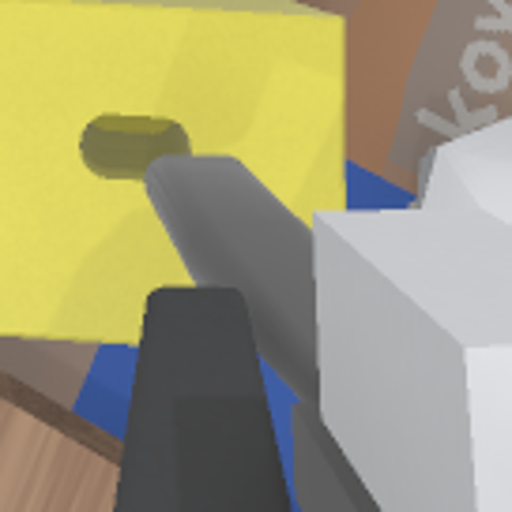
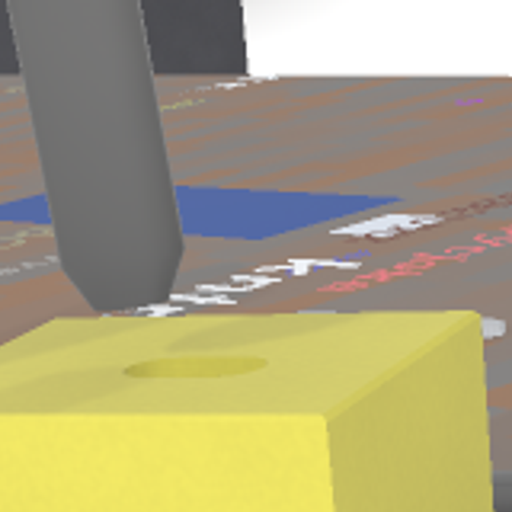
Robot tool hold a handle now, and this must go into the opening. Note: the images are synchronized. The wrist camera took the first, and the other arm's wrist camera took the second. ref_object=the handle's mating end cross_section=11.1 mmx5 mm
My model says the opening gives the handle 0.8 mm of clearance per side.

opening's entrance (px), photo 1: (135, 147)
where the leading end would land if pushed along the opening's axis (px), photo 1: (188, 165)
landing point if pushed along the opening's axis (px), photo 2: (138, 363)
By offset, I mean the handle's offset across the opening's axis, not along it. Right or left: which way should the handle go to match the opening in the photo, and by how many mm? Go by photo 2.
Right, 4.7 mm
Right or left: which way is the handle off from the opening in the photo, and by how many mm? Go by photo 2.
Left, 4.7 mm
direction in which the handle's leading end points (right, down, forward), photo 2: [0.20, 0.93, 0.31]
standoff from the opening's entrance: 4.9 mm
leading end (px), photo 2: (131, 305)
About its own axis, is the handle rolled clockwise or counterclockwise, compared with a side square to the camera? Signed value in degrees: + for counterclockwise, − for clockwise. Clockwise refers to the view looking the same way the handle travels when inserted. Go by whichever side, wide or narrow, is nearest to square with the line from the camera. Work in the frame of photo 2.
-25.9
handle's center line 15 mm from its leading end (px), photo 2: (96, 124)
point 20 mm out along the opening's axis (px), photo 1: (138, 182)
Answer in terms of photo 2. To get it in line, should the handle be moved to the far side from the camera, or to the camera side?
To the camera side, 4.1 mm.
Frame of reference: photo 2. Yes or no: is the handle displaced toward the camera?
No
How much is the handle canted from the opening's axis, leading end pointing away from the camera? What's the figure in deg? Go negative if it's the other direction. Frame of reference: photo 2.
-2.2
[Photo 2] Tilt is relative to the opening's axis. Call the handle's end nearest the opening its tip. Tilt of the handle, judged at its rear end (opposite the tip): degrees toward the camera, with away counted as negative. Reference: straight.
-2.2°
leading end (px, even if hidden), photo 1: (190, 174)
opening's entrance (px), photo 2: (195, 367)
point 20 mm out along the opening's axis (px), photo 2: (169, 121)
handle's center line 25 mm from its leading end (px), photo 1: (232, 228)
